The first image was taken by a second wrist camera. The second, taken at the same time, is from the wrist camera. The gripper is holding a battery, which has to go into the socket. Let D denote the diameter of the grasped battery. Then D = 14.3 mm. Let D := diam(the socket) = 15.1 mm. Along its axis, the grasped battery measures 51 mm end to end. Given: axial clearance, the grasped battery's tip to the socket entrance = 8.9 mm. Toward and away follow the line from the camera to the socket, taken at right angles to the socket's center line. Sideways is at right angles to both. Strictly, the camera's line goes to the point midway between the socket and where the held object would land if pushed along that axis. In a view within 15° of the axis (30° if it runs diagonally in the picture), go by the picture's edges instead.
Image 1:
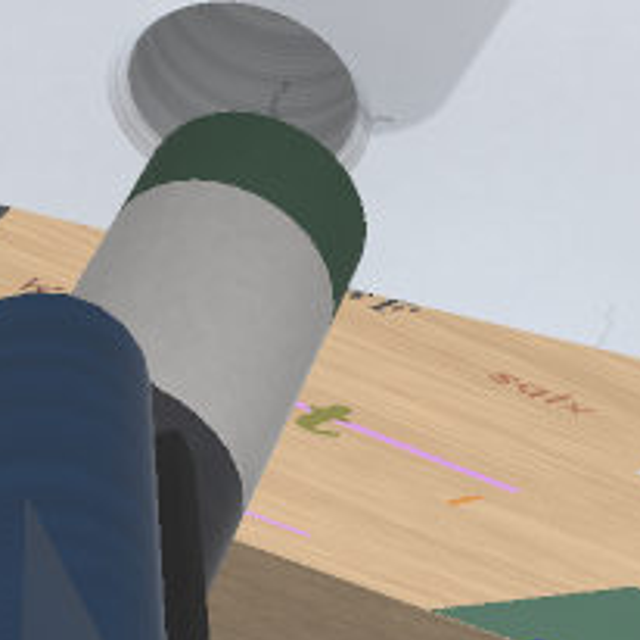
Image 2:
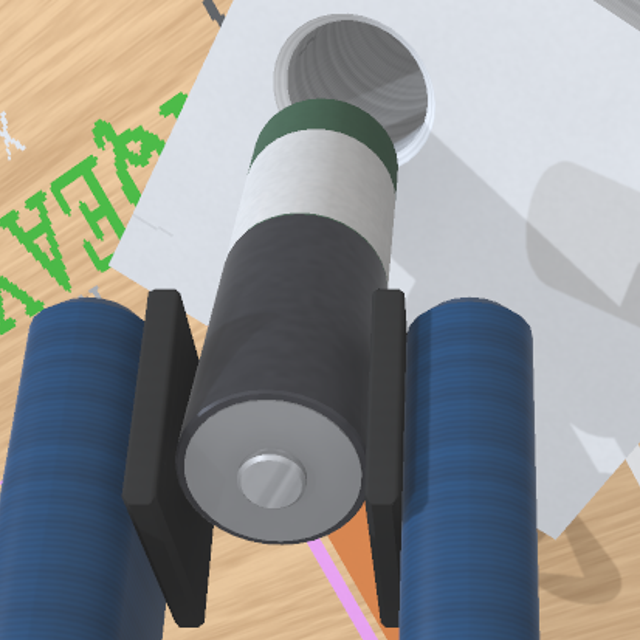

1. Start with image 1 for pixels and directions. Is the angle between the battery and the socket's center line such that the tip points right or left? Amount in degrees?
right, 8 degrees

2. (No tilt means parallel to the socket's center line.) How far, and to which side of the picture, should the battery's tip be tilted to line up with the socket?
8° to the left

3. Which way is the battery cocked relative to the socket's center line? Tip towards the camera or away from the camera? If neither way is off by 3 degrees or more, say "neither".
away

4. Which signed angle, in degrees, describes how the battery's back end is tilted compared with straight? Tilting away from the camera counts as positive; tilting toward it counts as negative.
-12°

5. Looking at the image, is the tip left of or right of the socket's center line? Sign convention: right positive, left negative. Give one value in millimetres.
3

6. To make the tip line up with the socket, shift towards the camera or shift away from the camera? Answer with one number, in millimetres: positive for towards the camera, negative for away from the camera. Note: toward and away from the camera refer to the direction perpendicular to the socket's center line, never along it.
-2

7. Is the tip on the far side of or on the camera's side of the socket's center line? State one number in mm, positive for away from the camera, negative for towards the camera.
-2
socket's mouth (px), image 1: (237, 108)
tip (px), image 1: (254, 212)
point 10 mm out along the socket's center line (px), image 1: (199, 231)
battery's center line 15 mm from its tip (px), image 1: (172, 370)
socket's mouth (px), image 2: (353, 96)
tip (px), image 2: (326, 164)
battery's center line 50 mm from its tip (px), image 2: (273, 473)
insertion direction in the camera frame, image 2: [0.24, -0.58, 0.78]
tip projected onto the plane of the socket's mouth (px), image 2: (353, 127)
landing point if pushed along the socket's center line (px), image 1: (287, 102)
